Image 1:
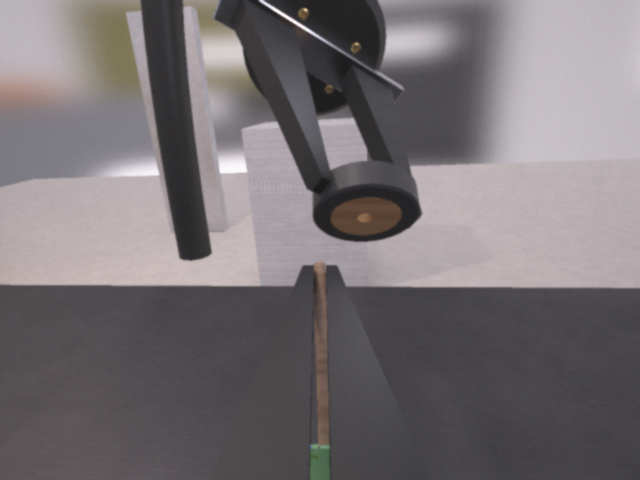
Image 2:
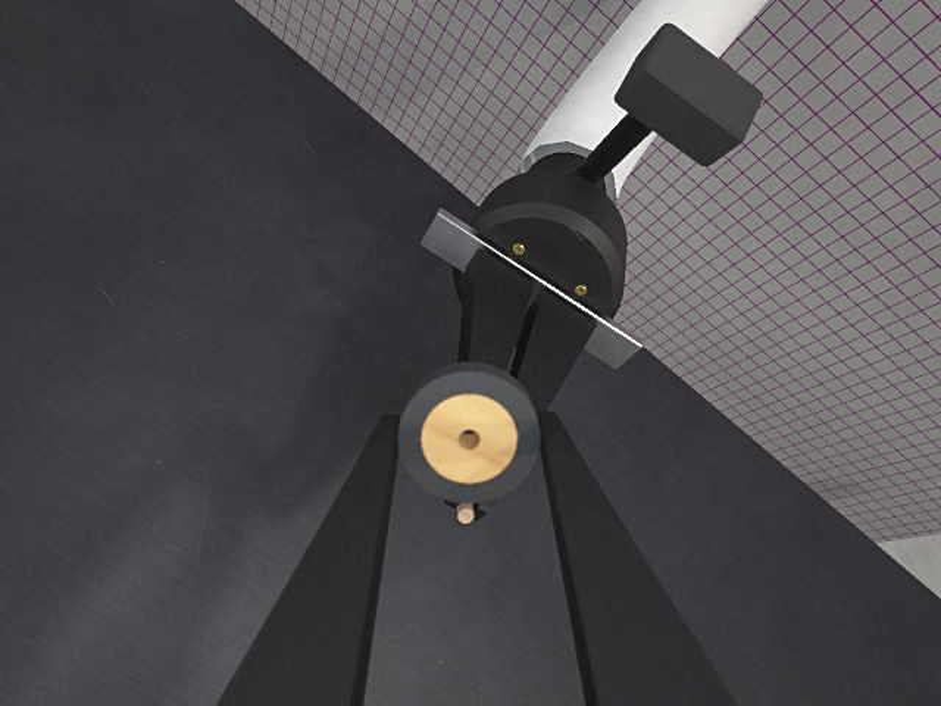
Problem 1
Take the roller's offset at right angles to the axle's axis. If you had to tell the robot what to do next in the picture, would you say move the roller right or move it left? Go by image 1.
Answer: I'd say move it left.
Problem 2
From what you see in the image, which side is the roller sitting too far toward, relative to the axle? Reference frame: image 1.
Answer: The right
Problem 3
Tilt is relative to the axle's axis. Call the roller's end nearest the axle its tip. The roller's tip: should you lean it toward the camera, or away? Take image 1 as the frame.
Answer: away
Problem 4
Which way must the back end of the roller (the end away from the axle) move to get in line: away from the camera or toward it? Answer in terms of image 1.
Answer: Toward it
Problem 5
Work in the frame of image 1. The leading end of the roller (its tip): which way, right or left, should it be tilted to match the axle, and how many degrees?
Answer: Right, 1.7°
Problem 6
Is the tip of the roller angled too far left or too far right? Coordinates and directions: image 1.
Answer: Too far left
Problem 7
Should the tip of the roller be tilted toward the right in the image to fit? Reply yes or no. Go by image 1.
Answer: yes
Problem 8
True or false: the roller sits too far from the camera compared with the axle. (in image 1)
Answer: False
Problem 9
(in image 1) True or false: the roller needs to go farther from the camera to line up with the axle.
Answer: True
